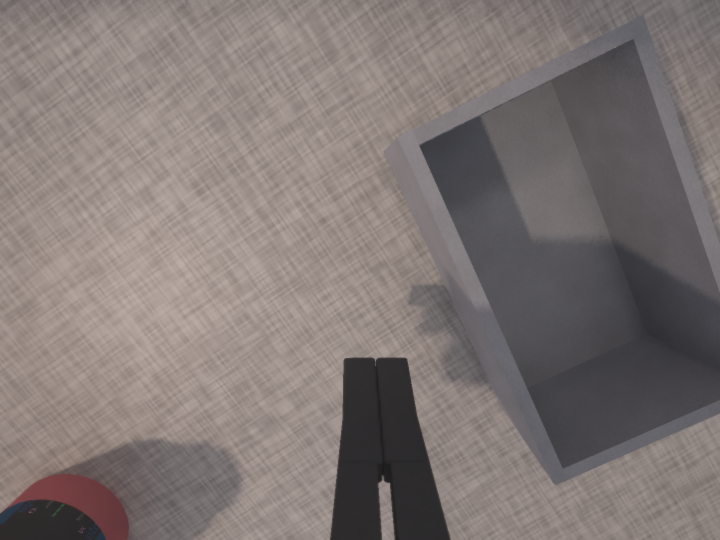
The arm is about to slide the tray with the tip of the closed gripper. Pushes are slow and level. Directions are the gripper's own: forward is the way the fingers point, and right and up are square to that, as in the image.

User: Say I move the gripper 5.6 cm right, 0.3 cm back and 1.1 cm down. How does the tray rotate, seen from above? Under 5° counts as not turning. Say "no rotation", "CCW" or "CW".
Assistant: CCW

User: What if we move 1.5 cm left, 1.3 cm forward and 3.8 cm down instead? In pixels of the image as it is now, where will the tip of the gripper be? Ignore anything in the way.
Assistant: [327, 428]

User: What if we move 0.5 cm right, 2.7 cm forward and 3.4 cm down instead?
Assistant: [384, 389]
